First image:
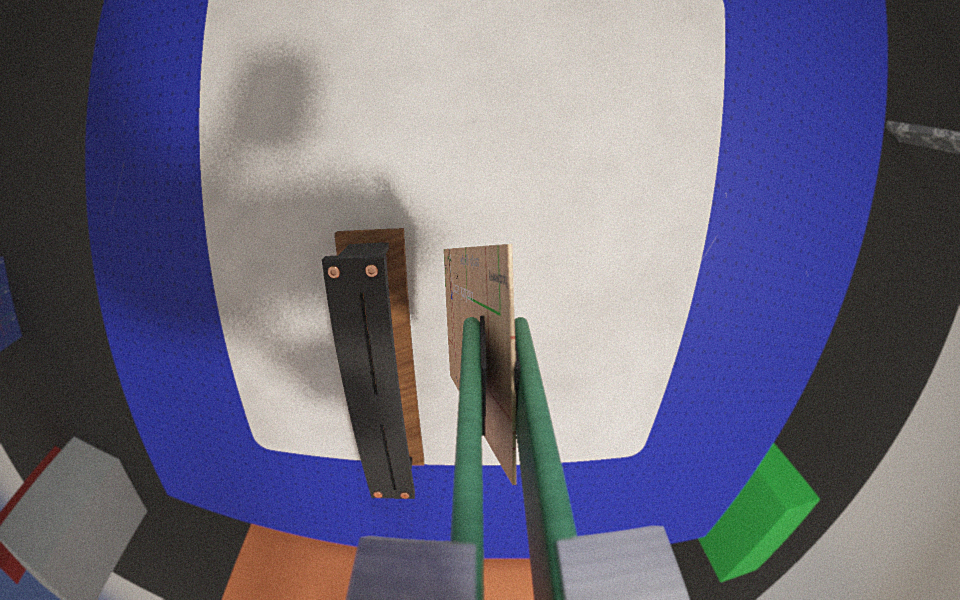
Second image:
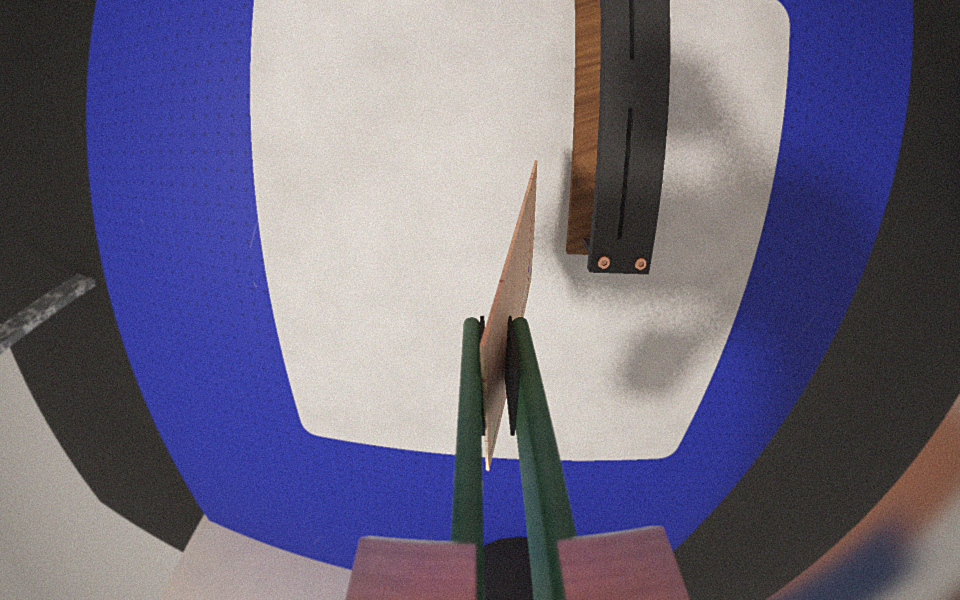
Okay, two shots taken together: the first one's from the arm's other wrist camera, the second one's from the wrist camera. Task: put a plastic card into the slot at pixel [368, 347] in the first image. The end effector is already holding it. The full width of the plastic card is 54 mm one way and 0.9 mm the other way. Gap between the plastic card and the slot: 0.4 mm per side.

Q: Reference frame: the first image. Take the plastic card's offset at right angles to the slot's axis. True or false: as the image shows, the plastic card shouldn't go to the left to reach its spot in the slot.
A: False

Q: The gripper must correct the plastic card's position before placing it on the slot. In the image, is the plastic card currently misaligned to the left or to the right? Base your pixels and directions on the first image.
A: To the right

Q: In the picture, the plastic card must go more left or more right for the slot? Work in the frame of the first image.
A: More left

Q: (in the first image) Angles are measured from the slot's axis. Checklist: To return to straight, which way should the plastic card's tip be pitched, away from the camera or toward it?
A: The tip should be pitched 18° toward the camera.

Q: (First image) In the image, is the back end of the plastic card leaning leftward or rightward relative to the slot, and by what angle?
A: Rightward, 6°

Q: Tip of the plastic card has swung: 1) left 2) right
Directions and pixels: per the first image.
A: 1

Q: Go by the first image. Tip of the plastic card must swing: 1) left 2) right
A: 2

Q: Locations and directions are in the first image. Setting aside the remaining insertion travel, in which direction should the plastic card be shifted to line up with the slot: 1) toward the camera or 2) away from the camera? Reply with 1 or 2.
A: 2

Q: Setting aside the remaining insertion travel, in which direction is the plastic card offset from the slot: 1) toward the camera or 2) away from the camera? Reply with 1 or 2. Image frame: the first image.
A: 1
